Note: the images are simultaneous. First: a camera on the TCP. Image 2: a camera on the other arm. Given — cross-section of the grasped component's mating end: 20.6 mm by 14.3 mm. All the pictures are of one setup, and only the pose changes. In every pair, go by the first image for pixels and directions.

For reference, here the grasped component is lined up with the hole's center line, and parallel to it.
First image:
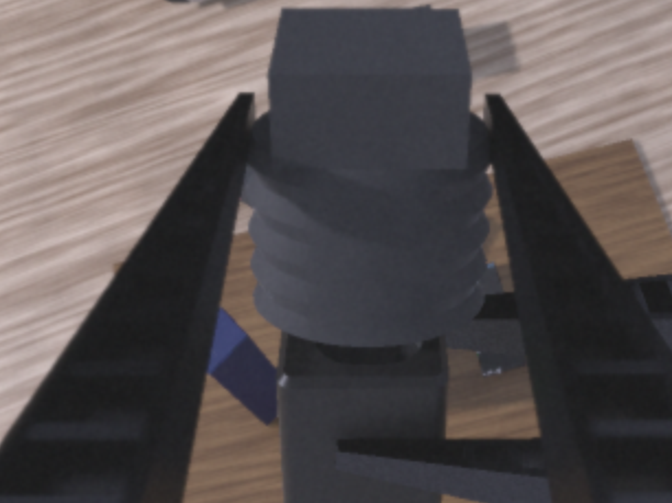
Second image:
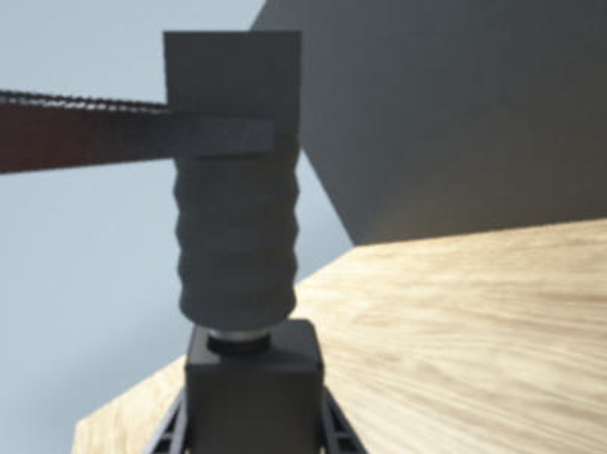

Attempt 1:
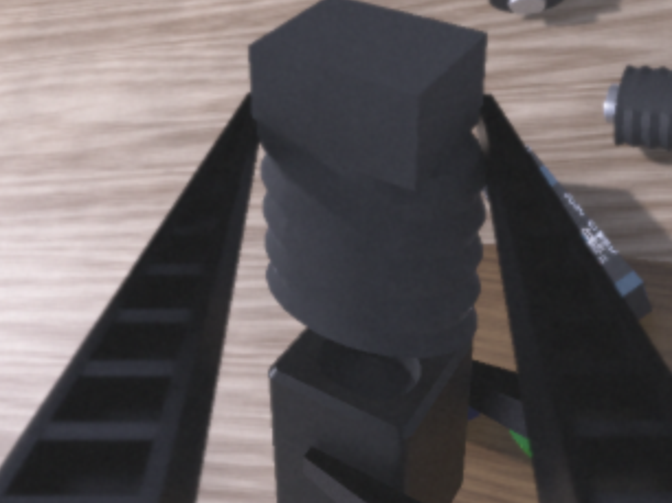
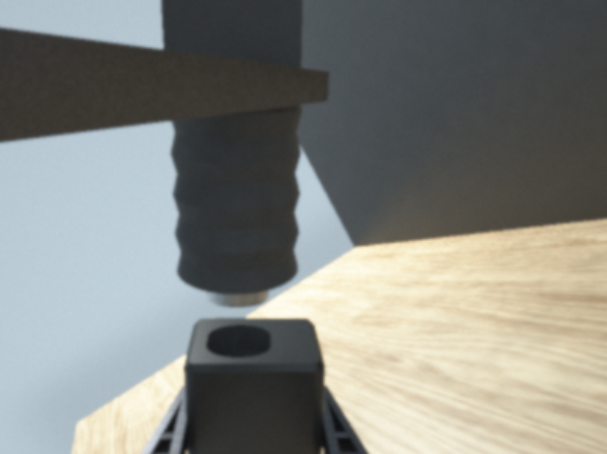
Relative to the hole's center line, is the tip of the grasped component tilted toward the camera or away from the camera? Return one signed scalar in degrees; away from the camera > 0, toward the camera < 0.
0
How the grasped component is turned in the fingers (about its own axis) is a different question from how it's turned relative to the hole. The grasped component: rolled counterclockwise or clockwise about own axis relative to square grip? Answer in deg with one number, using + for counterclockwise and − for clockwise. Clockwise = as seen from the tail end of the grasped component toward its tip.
-31
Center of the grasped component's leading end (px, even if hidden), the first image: [368, 320]
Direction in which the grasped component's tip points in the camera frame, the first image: [-0.01, 0.89, 0.45]

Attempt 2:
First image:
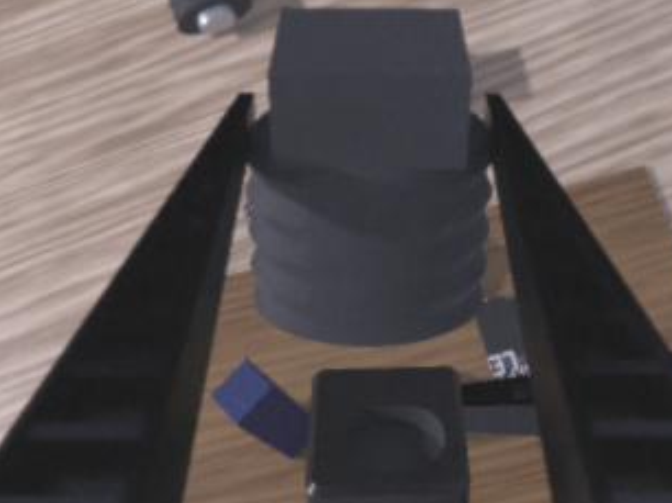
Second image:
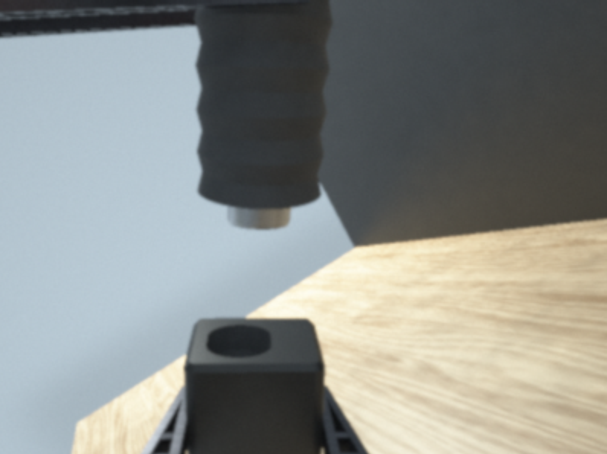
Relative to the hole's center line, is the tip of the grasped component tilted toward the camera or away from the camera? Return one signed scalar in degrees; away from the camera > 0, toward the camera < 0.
-2
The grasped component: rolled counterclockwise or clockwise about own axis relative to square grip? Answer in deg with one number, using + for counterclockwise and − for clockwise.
0
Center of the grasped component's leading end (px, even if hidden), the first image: [368, 320]
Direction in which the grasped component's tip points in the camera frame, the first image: [-0.01, 0.89, 0.45]
